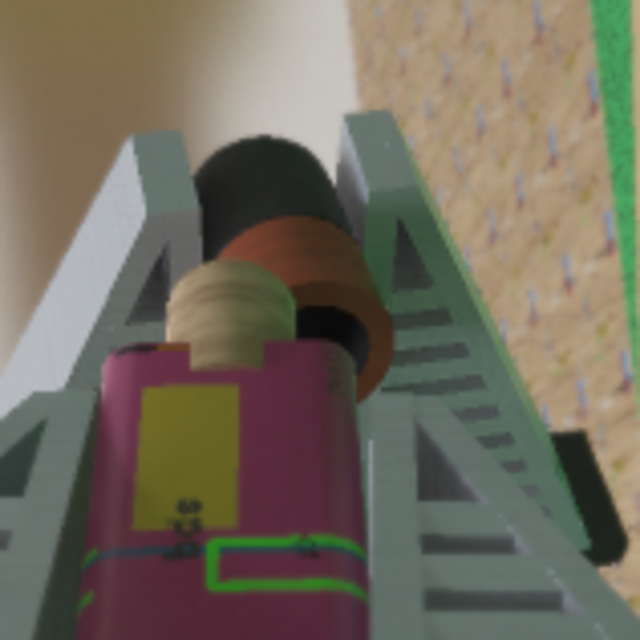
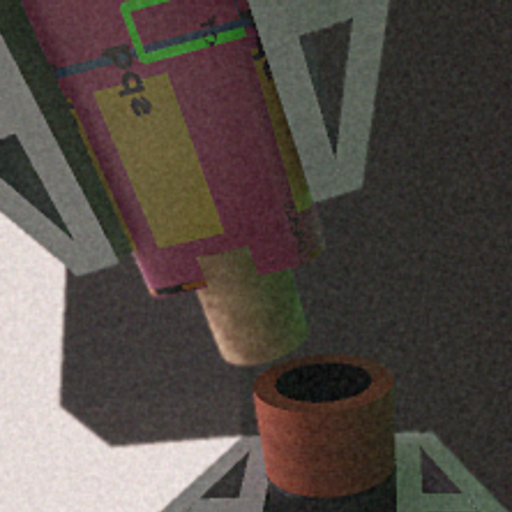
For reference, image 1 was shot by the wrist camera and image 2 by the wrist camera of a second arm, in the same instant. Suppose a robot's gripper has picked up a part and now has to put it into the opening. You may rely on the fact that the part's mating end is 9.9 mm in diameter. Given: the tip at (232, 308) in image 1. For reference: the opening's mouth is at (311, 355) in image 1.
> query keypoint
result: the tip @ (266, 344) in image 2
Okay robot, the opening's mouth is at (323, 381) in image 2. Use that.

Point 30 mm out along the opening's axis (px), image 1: (405, 621)
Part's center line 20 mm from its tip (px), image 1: (228, 499)
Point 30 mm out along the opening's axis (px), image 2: (290, 25)
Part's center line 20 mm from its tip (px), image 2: (195, 144)
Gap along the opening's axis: 2 mm
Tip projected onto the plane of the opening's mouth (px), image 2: (268, 357)
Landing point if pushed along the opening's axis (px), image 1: (228, 296)
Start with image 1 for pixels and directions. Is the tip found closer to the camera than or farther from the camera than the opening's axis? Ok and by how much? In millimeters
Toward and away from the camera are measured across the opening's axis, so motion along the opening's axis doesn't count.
8 mm closer
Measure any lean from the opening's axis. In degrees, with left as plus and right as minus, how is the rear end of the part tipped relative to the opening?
+12°
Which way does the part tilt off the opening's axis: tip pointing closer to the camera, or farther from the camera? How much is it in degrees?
1 degree closer
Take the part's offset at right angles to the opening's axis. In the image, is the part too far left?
Yes
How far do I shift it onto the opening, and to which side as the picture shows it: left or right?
5 mm to the right
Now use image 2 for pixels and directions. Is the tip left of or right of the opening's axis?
Left
